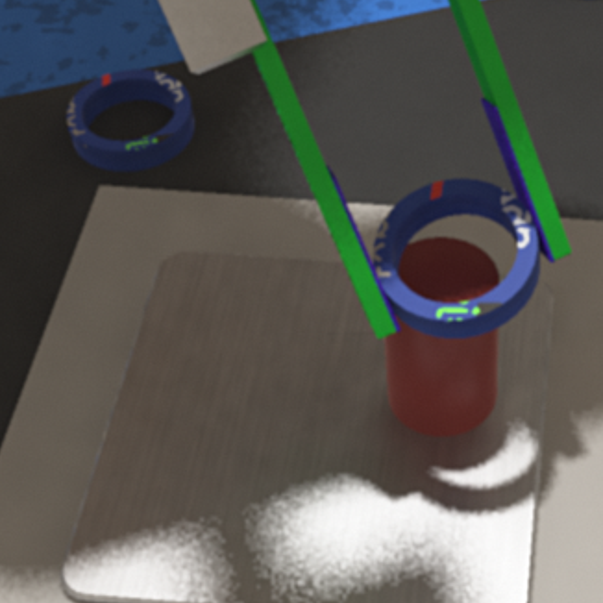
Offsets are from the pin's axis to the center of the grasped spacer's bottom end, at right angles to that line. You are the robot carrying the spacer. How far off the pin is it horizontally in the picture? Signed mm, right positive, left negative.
+4 mm

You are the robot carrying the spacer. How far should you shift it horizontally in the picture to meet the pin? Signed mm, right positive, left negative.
-4 mm

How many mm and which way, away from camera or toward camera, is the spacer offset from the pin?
2 mm toward the camera.

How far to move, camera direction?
2 mm away from the camera.

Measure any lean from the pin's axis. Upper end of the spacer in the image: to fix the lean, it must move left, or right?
right

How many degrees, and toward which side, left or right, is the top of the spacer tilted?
7 degrees, left

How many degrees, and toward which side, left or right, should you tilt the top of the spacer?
7 degrees, right

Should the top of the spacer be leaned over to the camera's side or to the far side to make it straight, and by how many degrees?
To the far side, 11 degrees.
